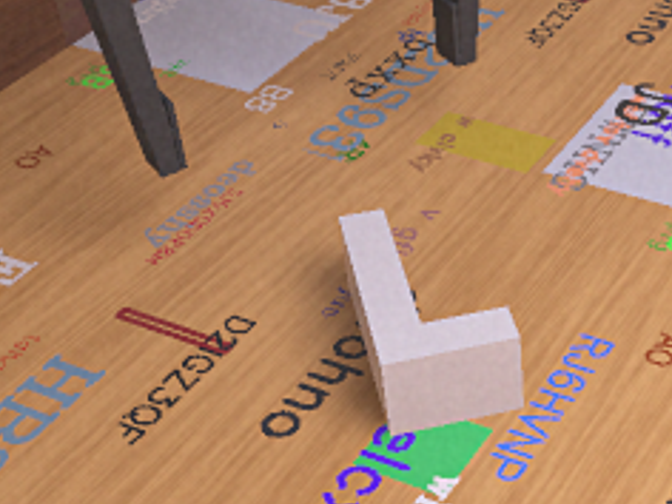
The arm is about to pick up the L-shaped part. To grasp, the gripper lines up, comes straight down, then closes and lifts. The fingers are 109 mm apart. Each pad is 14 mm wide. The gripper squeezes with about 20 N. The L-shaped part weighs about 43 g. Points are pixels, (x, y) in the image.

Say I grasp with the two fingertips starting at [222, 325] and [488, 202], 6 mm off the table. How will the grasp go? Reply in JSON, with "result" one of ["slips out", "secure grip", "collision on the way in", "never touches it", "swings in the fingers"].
{"result": "slips out"}
